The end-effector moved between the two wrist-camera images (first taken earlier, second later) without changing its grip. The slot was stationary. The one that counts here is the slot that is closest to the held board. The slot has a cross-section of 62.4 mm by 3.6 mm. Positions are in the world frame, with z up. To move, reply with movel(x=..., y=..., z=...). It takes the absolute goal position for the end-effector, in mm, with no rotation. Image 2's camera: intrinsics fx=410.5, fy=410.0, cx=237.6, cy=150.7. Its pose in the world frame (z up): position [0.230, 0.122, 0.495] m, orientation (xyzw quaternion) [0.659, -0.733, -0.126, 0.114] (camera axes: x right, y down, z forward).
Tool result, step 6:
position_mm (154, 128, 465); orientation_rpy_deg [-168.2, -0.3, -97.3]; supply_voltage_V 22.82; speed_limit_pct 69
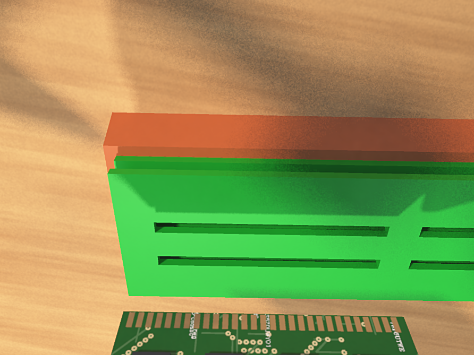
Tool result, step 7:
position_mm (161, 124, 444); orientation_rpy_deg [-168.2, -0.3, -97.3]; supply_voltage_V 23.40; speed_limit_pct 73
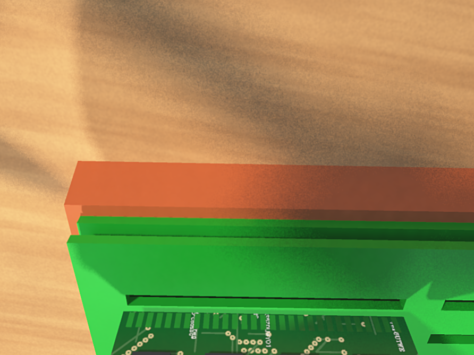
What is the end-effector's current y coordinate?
124
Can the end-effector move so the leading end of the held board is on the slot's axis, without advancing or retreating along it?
movel(x=161, y=123, z=444)
